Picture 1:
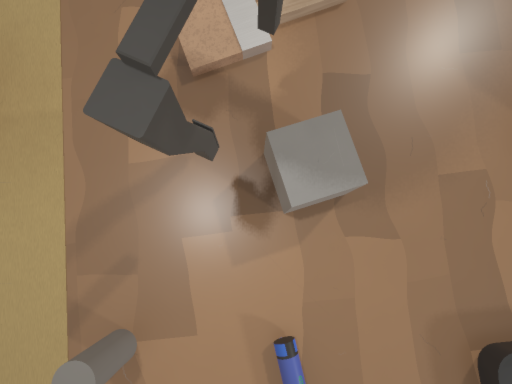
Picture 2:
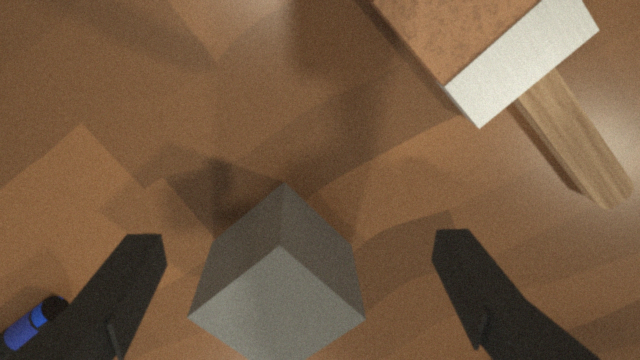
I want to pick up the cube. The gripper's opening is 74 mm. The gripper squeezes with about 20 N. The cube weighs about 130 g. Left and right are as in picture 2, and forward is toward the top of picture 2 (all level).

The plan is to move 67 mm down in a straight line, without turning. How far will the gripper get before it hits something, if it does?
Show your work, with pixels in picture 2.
Path of the gripper's tip: (301, 247) to (300, 153)
Height above the table: 84 mm to 18 mm
Nothing is in the way.
Answer: All the way
